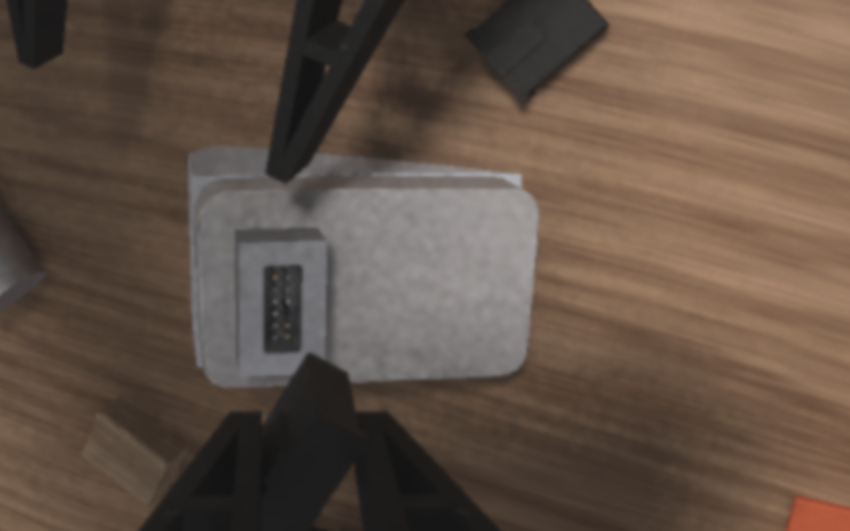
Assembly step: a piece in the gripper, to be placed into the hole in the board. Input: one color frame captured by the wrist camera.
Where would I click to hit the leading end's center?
[299, 409]
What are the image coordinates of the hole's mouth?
[282, 309]
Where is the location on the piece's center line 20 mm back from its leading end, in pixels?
[303, 468]
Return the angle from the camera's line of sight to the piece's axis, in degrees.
24°
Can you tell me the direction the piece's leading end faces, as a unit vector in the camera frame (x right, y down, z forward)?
[0.00, -0.40, 0.92]
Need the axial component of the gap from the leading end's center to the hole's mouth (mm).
46.0 mm
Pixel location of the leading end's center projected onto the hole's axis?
[319, 404]
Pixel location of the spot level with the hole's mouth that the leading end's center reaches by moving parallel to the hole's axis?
[267, 313]
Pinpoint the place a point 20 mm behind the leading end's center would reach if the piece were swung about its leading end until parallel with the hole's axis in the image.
[319, 468]
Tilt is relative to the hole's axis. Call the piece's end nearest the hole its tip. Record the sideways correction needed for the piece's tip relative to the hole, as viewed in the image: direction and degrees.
Left, 6°
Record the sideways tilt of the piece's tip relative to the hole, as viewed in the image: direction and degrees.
Right, 6°
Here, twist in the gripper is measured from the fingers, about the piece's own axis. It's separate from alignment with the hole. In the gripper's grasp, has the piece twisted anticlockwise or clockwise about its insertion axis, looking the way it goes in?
Clockwise
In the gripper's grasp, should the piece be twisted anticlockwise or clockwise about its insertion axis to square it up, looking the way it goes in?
Anticlockwise
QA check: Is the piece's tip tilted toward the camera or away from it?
The tip is tilted 3° away from the camera.
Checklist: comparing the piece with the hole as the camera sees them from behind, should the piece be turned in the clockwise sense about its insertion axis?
No
